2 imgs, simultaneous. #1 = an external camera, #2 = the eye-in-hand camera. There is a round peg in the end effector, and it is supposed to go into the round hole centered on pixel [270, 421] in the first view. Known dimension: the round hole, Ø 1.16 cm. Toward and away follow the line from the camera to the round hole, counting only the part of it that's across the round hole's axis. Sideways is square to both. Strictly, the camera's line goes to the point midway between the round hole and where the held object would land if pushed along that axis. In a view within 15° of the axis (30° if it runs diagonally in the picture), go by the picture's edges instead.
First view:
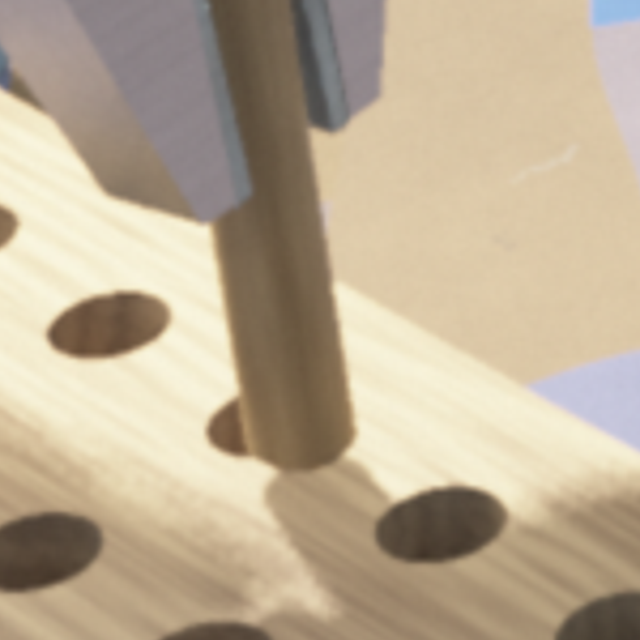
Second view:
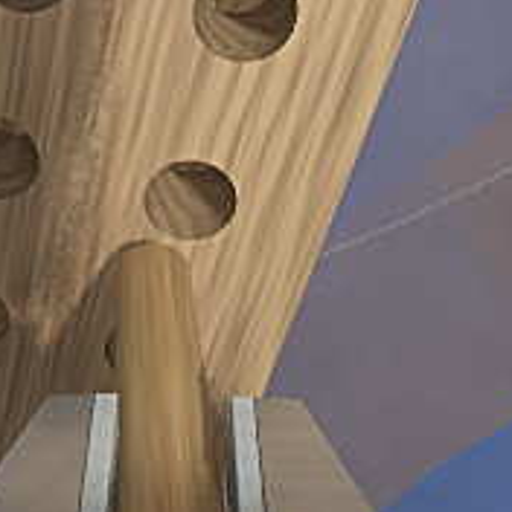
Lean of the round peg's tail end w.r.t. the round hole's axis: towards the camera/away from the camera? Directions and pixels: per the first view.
Away
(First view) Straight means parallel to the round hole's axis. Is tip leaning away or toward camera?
toward
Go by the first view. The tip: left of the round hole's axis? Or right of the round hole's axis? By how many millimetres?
Right, 2.3 mm
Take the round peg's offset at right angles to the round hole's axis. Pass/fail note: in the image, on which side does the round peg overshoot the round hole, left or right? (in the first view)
Right
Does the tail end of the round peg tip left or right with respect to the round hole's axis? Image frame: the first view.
Right
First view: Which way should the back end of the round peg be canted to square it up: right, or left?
It should be canted left.
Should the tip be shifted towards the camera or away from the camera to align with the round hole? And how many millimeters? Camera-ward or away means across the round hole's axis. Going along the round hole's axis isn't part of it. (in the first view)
Away, 9.5 mm
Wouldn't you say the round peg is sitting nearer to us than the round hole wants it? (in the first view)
Yes
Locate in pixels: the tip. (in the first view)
(304, 451)
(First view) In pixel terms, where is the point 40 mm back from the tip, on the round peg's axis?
(239, 58)
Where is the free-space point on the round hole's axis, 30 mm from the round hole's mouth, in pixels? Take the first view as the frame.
(203, 147)
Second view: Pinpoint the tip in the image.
(151, 269)
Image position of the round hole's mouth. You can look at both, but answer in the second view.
(190, 201)
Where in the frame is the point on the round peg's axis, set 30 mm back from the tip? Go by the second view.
(165, 448)
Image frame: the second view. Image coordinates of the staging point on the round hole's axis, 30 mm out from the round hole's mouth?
(192, 362)
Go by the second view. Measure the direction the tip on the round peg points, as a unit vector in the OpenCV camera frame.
[-0.06, -0.48, 0.87]
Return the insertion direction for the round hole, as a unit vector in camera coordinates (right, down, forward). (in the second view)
[0.02, -0.48, 0.88]
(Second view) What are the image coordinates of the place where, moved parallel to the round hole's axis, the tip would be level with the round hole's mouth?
(152, 258)
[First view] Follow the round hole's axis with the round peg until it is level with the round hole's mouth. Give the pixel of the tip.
(310, 473)
